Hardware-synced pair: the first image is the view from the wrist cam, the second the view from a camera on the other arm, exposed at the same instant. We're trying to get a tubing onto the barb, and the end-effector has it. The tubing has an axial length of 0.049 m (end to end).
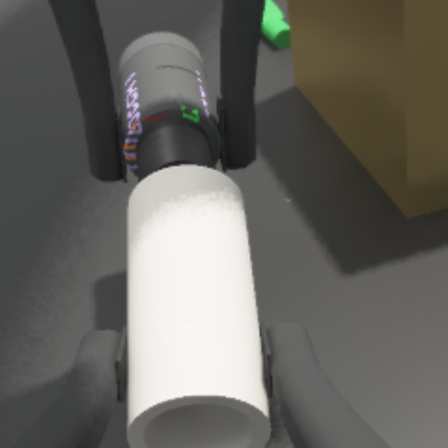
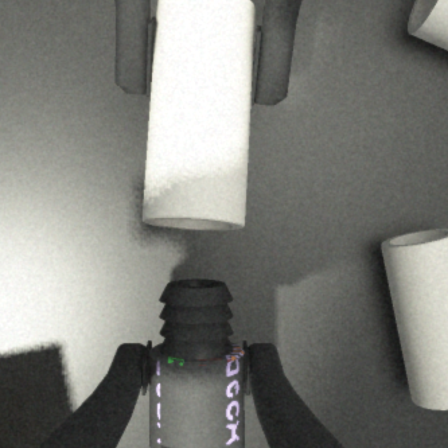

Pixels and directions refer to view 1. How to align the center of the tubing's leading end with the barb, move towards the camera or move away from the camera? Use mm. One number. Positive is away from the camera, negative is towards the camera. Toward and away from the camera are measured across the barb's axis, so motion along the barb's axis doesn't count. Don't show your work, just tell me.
4.7
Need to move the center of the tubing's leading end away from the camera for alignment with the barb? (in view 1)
yes
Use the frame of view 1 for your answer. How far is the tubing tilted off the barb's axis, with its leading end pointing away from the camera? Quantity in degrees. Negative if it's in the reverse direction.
-10.7
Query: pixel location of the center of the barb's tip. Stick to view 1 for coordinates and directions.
(179, 187)
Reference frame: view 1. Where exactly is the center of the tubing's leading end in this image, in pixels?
(185, 205)
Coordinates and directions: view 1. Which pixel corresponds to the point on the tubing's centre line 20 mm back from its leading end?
(190, 287)
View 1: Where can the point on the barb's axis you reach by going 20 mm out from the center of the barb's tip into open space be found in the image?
(188, 245)
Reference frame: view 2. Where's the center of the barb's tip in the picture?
(196, 283)
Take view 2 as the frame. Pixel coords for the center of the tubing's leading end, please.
(193, 224)
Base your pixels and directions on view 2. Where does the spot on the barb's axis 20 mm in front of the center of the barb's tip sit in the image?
(195, 194)
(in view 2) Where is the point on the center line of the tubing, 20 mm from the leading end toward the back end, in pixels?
(198, 134)
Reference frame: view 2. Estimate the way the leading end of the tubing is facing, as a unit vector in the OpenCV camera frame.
[-0.06, 0.99, -0.12]
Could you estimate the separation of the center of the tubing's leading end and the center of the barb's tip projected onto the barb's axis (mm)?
13.6
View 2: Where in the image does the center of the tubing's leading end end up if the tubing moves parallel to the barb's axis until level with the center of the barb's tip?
(193, 287)
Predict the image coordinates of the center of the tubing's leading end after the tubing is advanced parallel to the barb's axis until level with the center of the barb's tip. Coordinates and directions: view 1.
(179, 168)
